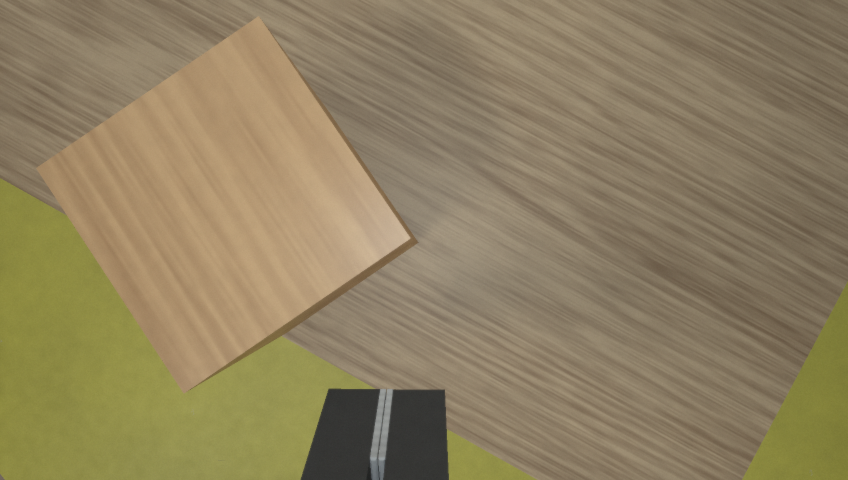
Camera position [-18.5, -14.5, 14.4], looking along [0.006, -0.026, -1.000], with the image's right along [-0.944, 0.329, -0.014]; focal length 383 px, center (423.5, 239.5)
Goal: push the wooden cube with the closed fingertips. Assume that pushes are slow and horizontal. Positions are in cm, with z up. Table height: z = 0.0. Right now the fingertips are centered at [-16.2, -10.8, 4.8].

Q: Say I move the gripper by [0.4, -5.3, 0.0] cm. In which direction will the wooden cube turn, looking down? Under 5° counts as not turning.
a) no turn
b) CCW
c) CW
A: b

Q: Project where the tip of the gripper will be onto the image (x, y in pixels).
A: [304, 222]

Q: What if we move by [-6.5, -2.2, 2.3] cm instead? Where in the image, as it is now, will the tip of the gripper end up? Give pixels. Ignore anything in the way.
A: [661, 248]

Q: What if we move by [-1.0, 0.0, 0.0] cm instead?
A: [427, 405]

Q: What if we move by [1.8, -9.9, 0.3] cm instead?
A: [189, 65]

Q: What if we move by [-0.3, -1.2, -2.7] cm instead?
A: [392, 343]
